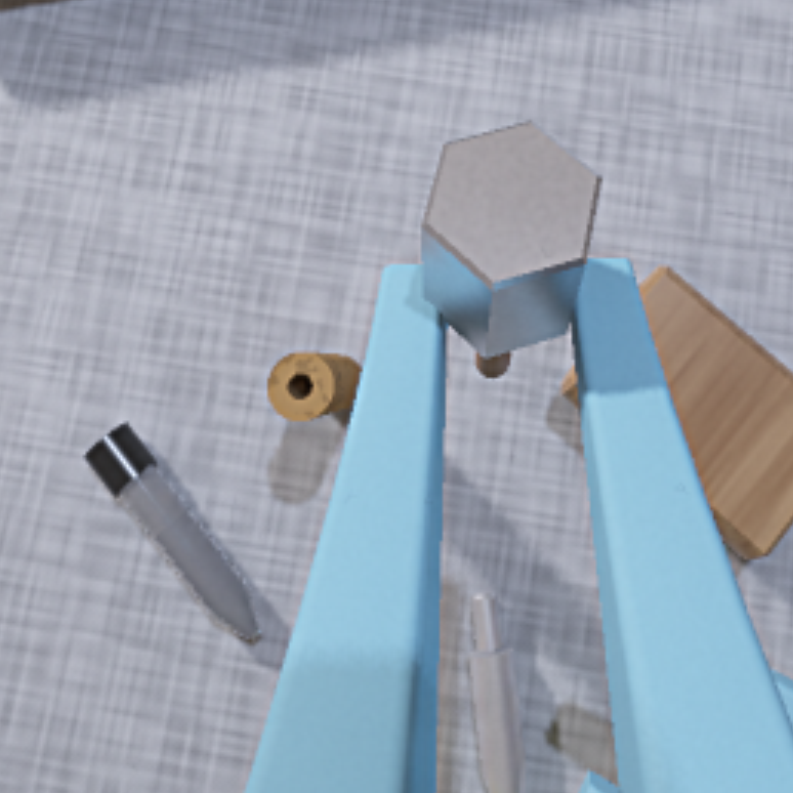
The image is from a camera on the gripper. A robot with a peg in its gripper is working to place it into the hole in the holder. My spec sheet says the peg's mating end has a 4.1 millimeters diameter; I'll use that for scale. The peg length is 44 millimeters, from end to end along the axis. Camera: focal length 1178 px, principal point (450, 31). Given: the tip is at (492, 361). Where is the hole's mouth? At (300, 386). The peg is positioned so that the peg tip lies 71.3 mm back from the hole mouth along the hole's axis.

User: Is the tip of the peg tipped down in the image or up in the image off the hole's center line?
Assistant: down
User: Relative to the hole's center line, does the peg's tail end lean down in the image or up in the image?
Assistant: up
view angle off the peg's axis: 17 degrees
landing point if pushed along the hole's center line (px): (489, 362)
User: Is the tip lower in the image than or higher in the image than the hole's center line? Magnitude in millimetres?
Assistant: higher, 4.0 mm
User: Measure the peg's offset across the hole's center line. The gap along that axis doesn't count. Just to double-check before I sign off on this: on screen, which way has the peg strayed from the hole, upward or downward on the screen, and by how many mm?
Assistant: Upward, 4.0 mm
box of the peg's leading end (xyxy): [475, 344, 510, 378]
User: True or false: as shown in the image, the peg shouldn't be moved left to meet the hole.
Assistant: False
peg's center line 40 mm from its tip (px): (510, 220)
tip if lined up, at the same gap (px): (207, 397)
